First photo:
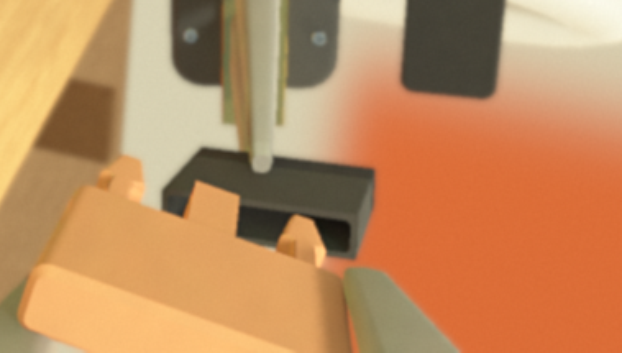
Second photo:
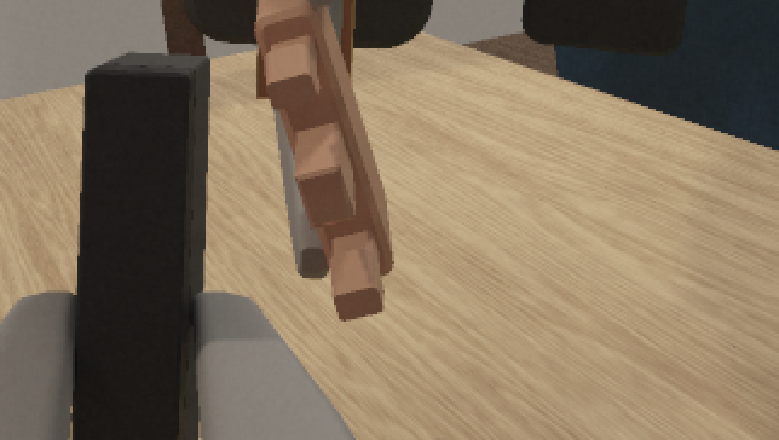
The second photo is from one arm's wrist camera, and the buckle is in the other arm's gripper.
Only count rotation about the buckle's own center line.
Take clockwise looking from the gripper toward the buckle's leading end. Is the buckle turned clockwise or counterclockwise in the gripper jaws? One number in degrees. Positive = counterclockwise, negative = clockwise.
-18

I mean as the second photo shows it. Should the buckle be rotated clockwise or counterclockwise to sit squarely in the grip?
clockwise
